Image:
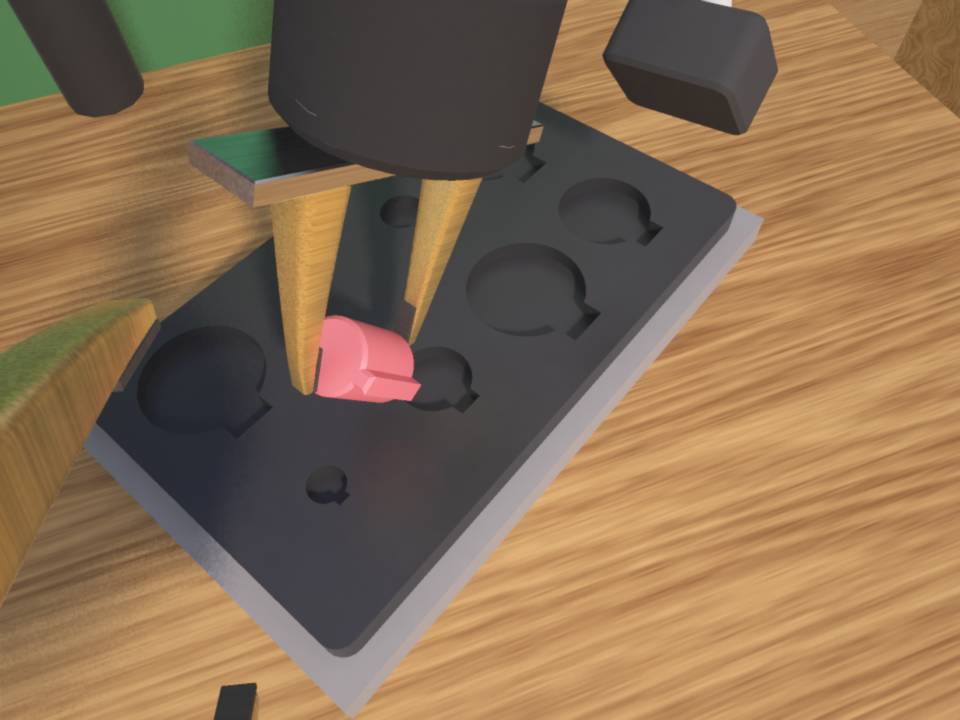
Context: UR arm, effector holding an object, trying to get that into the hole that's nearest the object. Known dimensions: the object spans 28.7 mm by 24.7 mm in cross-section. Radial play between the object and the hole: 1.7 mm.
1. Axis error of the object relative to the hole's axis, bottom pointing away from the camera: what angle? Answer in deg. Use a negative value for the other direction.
22
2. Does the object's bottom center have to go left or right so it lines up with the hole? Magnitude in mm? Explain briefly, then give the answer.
Bottom at (382, 366), hole at (434, 377)
Gap along the axis ≈ 20.0 mm
Pushed straight in, it lands at (390, 396)
Its miss has a component of 46.5 px left
Scale that way ≈ 2.74 px/mm
Offset = 46.5 / 2.74 = 17.0 mm
Answer: 17.0 mm right
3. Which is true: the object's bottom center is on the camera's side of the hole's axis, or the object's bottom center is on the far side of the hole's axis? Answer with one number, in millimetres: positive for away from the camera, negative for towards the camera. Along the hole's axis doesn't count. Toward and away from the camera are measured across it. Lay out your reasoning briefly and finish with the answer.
Bottom at (382, 366), hole at (434, 377)
Gap along the axis ≈ 20.0 mm
Pushed straight in, it lands at (390, 396)
Its miss has a component of 8.5 px towards the camera
Scale that way ≈ 2.31 px/mm
Offset = 8.5 / 2.31 = 3.7 mm
Answer: -3.7
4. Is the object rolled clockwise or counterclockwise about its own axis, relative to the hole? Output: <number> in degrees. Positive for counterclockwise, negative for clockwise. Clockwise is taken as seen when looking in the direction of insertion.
-1
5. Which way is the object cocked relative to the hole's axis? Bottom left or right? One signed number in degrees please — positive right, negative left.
25
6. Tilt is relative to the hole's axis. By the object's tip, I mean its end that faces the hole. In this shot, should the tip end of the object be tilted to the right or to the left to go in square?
It should be tilted to the left.
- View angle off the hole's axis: 32°
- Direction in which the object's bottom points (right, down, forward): [0.36, 0.11, 0.93]
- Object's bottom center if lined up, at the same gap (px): (429, 347)
